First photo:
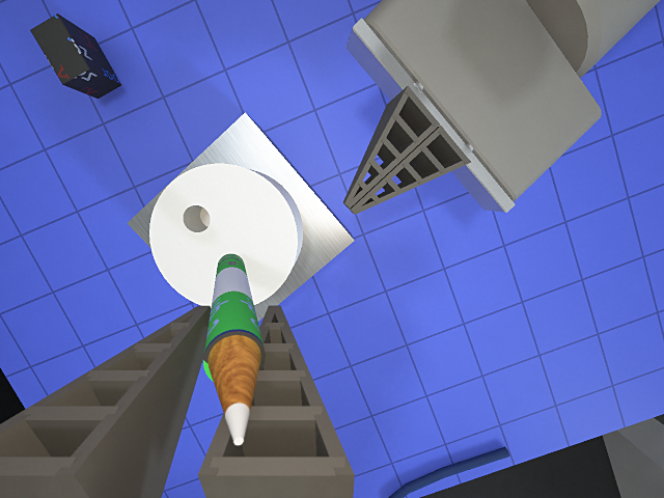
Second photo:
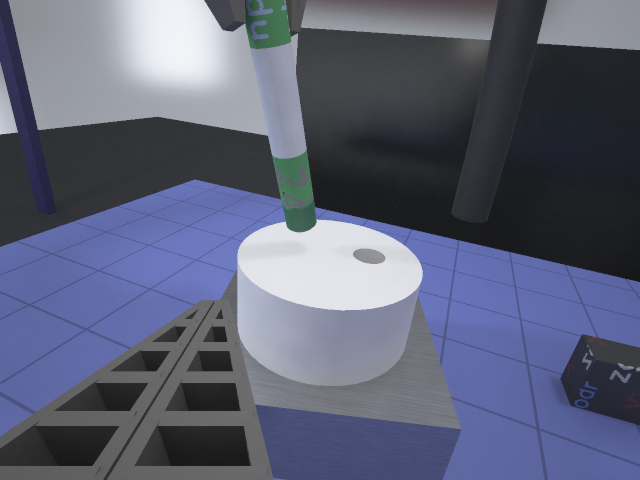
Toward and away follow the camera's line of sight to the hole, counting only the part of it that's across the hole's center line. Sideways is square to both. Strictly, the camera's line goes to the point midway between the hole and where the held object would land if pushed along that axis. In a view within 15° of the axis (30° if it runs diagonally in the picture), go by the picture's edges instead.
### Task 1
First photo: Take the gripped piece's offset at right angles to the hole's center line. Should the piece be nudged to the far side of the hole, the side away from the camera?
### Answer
Yes
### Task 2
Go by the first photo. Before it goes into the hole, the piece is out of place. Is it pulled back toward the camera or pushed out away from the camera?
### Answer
Pulled back
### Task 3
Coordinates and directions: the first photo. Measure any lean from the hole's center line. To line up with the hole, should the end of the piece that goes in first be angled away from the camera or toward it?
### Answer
toward
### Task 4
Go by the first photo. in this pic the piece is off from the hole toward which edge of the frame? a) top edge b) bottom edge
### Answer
b
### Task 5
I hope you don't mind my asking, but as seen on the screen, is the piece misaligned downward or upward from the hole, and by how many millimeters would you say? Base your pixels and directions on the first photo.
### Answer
Downward, 27.2 mm
